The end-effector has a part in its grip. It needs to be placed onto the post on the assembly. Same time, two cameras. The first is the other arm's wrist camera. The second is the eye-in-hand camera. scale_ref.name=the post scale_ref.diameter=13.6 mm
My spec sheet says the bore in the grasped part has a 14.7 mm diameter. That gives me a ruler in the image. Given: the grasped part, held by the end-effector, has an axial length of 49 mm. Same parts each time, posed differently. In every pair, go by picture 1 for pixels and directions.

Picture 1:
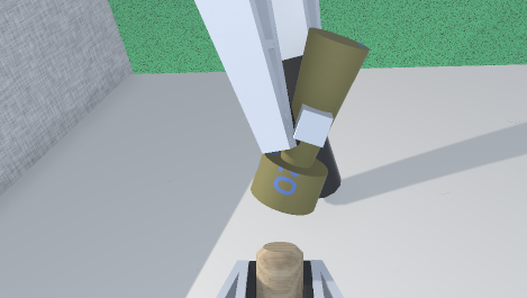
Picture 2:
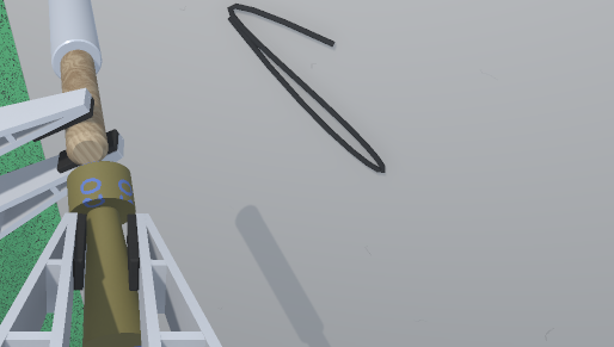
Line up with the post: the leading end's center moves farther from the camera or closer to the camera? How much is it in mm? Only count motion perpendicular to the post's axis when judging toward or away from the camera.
2 mm closer

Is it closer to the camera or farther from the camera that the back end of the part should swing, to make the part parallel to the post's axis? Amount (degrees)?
11 degrees farther

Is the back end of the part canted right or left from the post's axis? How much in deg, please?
18 degrees right
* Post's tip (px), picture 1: (279, 246)

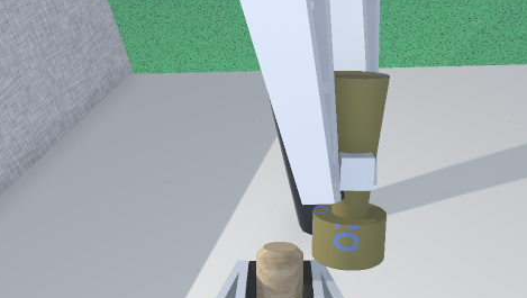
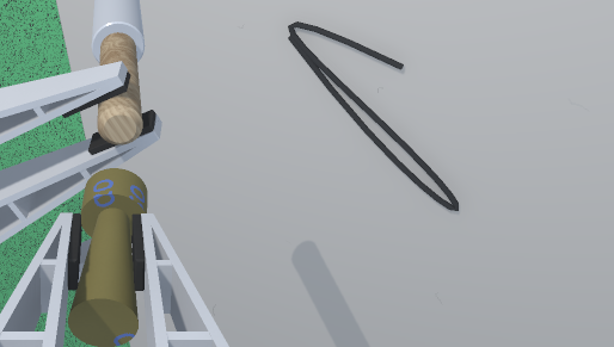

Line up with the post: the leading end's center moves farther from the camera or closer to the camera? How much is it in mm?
11 mm farther

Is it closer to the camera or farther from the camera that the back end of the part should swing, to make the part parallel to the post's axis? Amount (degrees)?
5 degrees farther

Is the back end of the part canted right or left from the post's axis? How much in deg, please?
1 degree right
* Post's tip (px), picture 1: (279, 246)

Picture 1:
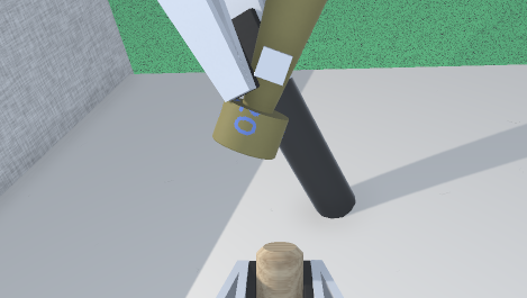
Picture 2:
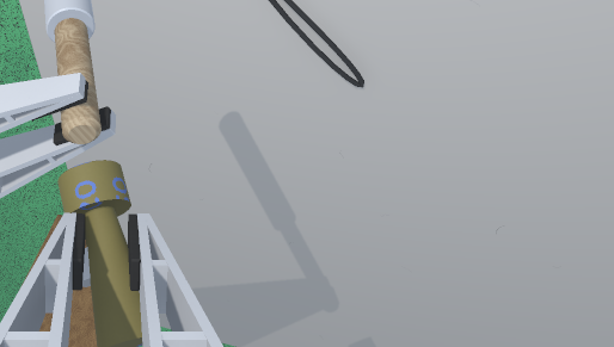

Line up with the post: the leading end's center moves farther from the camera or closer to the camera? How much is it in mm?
7 mm closer

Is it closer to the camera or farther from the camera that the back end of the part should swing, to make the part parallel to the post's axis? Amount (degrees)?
3 degrees farther

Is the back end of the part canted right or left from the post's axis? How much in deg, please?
19 degrees right
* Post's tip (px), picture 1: (279, 246)

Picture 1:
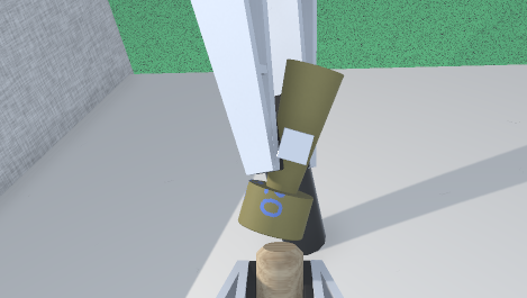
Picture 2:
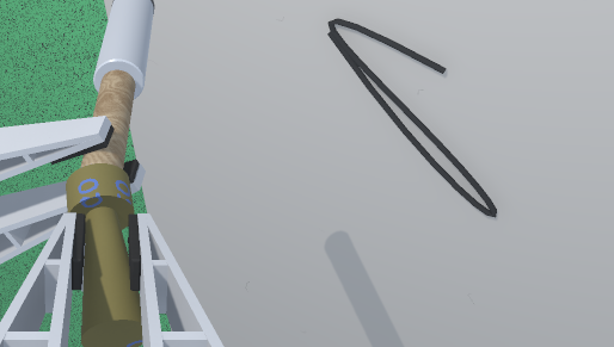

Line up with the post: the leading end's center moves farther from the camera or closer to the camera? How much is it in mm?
2 mm closer

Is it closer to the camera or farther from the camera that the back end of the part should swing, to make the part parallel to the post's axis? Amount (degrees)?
5 degrees closer

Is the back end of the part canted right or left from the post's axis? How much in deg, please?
16 degrees right
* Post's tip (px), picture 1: (279, 246)

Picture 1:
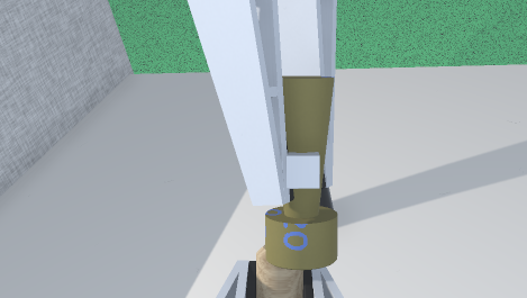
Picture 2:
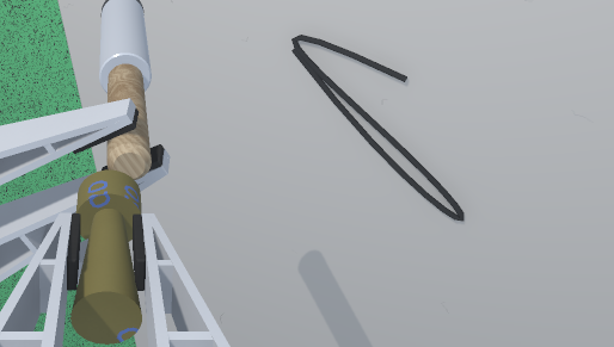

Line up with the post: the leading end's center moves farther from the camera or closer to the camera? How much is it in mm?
11 mm farther

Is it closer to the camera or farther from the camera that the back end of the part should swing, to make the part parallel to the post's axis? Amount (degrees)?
1 degree farther

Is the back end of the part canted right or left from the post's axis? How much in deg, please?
0 degrees
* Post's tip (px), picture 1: (279, 246)

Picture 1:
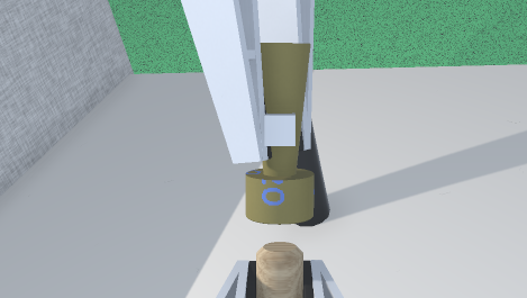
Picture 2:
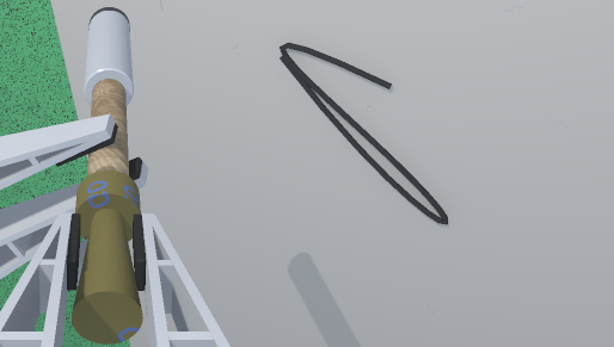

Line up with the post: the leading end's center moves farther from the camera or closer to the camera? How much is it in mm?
0 mm

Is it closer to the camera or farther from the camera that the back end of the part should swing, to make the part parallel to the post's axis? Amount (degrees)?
0 degrees

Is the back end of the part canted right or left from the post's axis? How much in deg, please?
0 degrees
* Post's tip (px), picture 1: (279, 246)
